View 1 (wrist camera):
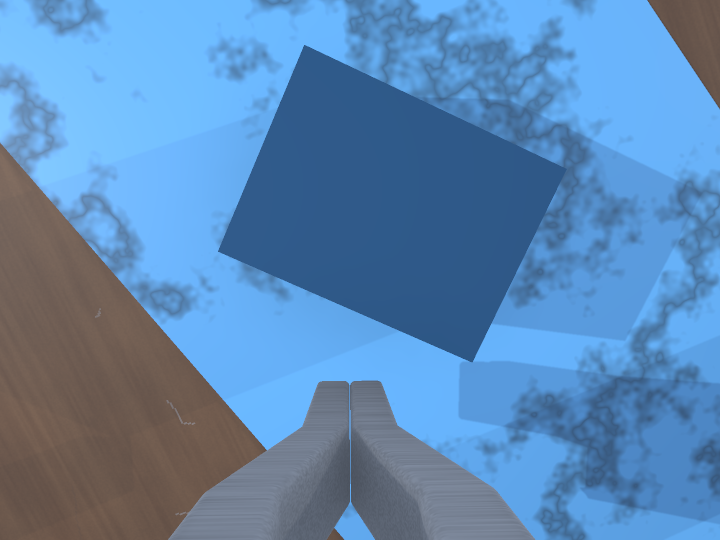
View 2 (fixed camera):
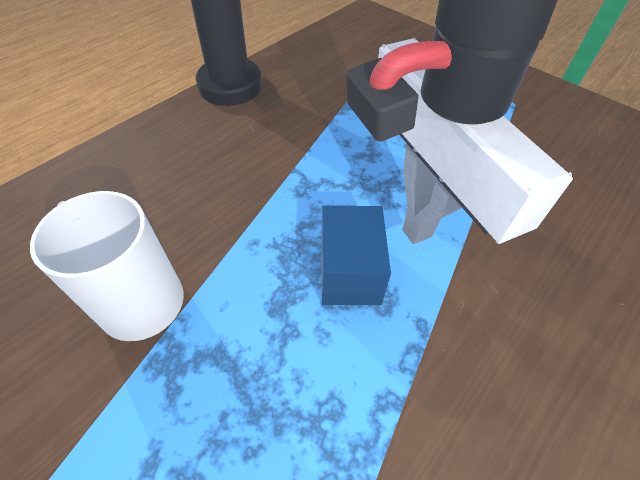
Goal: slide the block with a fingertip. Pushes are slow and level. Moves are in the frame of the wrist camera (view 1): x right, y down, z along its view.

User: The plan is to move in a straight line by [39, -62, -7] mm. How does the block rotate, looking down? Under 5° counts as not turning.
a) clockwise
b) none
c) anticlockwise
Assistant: c
